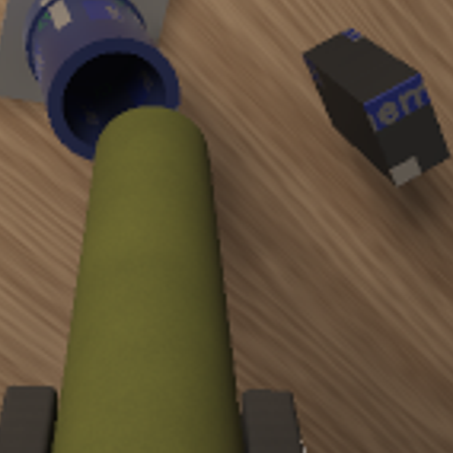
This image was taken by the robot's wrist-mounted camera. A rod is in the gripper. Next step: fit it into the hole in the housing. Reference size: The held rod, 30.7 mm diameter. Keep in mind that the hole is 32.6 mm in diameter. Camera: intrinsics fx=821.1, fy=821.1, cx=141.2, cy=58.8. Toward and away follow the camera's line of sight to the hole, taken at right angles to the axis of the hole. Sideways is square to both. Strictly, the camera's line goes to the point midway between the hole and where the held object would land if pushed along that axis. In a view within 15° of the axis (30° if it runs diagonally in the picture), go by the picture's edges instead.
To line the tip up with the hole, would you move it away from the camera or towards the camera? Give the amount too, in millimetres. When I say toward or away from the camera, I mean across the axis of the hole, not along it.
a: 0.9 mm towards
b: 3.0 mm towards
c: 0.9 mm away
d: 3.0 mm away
b
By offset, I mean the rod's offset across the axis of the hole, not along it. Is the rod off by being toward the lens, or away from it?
Away from the lens, 3.0 mm.
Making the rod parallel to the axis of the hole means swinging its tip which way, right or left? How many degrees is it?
Left, 13°
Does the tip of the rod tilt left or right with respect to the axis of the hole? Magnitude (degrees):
Right, 13°
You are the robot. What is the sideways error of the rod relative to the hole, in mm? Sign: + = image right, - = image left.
+2.5 mm
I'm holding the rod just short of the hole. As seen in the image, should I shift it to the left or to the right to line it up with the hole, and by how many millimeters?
To the left, 2.5 mm
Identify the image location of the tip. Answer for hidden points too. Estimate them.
[152, 157]
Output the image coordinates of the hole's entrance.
[114, 101]
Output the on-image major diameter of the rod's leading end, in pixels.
114 px
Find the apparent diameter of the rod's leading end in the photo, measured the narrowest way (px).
99 px
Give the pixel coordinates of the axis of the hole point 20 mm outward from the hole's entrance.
[127, 128]
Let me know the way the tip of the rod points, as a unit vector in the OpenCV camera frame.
[0.02, -0.38, 0.92]
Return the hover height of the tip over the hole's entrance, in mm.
36.5 mm
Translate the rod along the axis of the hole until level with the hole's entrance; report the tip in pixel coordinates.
[125, 106]
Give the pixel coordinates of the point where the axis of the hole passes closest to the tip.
[139, 153]
